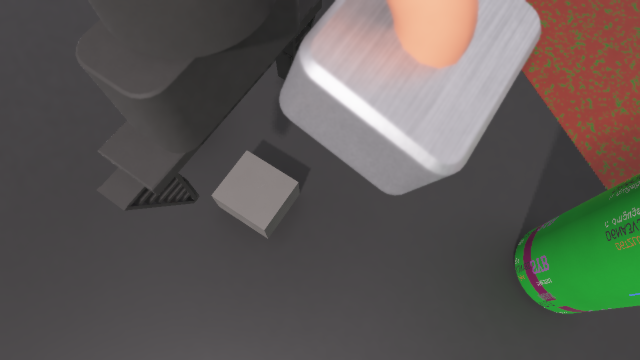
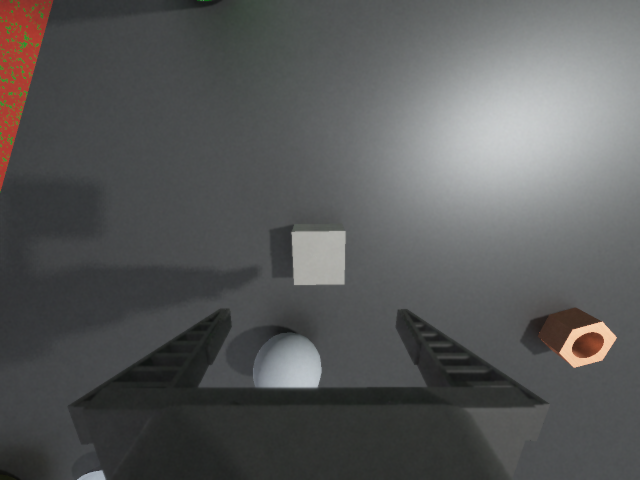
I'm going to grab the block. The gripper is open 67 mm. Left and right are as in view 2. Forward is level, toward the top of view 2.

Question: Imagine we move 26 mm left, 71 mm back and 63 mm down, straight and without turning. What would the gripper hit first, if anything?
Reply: Nothing

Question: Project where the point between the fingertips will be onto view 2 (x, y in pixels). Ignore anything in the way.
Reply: (279, 351)

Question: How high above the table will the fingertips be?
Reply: 30 mm

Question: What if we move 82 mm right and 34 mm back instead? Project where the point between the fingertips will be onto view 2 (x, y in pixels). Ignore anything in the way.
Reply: (496, 381)

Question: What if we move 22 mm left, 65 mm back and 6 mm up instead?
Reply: (266, 449)

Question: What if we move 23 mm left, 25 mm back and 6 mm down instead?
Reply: (264, 357)

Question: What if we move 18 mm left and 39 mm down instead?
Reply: (283, 277)

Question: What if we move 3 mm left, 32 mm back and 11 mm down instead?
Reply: (309, 361)

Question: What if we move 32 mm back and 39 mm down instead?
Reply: (315, 325)

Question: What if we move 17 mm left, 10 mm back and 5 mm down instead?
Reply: (274, 331)

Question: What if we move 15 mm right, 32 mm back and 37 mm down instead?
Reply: (340, 327)
